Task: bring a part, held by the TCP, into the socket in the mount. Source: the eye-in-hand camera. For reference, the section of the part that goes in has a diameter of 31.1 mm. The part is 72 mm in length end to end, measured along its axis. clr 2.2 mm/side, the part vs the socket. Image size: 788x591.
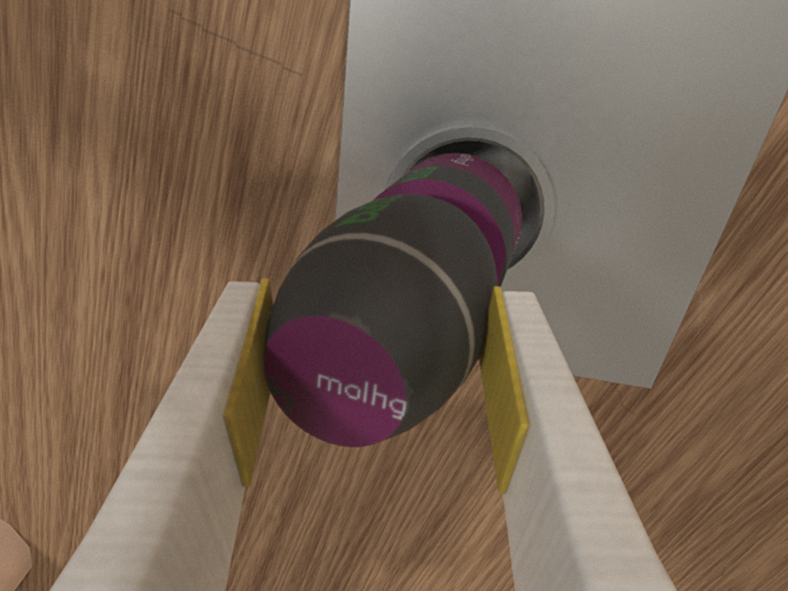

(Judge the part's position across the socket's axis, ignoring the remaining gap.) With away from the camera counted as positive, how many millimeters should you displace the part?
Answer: 0.8 mm
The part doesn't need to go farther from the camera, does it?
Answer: Yes, it does.
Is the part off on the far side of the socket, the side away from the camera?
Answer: No
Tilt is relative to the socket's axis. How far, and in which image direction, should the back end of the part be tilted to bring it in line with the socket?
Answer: 11° to the right
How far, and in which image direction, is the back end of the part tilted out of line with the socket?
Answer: 11° to the left
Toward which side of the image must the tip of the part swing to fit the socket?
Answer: Left
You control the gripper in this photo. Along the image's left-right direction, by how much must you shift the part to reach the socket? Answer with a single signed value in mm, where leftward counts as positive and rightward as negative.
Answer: -2.3 mm
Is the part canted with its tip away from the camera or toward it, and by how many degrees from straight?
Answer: Tip away from the camera, 4°
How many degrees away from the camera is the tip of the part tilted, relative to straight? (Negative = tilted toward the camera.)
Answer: 4°
